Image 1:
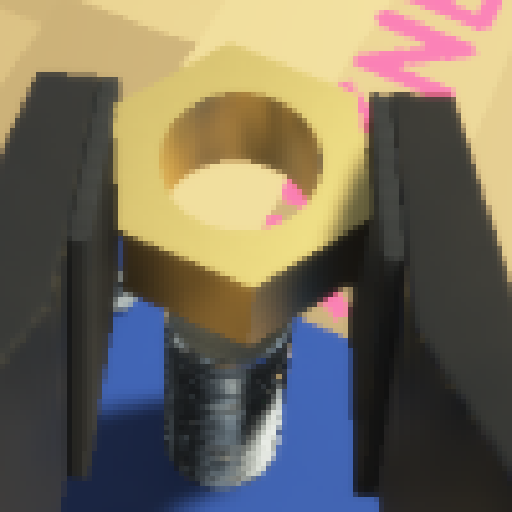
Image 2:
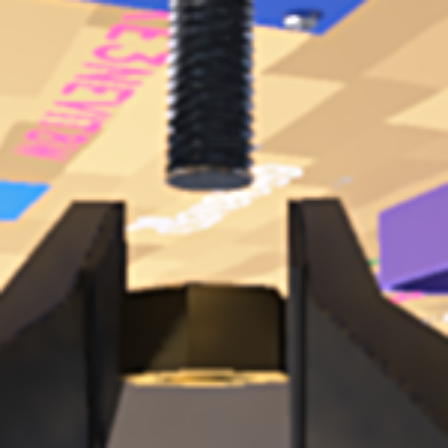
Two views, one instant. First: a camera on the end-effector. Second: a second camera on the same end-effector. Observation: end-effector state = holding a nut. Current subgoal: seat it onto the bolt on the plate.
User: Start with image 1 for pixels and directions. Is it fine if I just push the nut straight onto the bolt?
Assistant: Yes. It's lined up and straight, so guide it straight on.
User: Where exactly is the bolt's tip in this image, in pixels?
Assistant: (229, 306)
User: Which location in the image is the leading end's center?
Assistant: (237, 226)
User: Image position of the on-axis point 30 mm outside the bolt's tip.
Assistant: (243, 72)
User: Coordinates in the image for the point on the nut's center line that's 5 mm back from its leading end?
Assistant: (239, 188)
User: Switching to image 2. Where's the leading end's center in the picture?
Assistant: (206, 293)
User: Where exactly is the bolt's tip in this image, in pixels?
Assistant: (209, 183)
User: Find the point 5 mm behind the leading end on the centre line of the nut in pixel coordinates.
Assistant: (205, 343)
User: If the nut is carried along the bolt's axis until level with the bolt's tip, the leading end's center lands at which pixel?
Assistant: (208, 184)
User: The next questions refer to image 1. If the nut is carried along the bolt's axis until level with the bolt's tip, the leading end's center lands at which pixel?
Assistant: (231, 305)
